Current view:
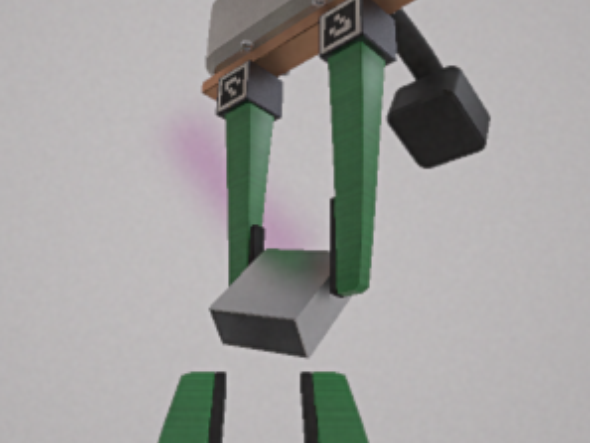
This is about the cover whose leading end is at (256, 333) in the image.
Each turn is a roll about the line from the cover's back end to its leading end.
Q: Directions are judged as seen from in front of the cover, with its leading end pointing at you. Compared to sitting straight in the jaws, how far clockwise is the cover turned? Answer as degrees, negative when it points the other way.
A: +16

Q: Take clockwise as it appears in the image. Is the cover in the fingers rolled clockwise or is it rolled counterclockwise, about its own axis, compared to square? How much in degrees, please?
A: 16° clockwise

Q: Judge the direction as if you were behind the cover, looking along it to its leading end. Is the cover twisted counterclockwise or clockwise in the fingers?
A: Counterclockwise
